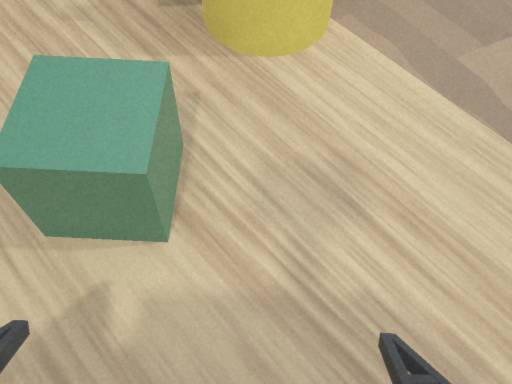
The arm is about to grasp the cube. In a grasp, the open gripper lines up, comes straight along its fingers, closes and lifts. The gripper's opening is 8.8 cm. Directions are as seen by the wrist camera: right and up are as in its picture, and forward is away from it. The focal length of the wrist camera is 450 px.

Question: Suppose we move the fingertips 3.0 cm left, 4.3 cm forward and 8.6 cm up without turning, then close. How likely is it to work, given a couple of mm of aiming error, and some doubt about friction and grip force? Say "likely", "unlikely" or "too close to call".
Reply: unlikely
